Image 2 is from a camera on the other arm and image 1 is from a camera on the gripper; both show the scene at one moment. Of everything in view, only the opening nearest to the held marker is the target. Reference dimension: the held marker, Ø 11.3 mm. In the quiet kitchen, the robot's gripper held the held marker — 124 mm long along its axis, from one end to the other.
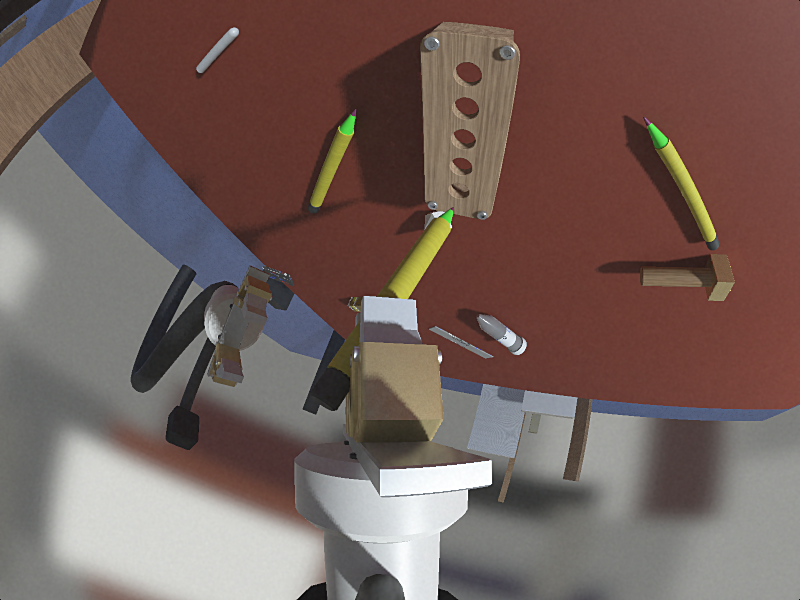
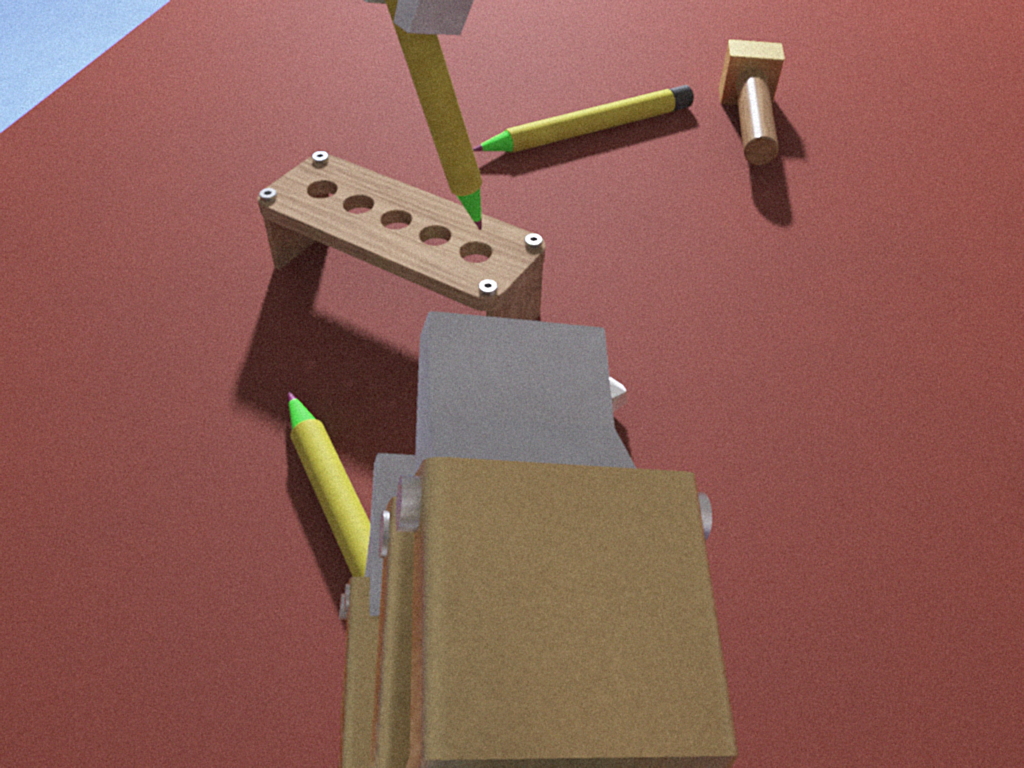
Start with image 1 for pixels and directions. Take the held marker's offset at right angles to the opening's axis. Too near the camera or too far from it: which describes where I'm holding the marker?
Too far from it.

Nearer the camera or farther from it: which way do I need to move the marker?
Nearer the camera.

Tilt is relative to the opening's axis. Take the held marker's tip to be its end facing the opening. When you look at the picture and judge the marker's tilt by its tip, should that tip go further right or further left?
The tip should go further left.

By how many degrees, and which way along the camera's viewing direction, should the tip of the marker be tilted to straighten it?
9° toward the camera
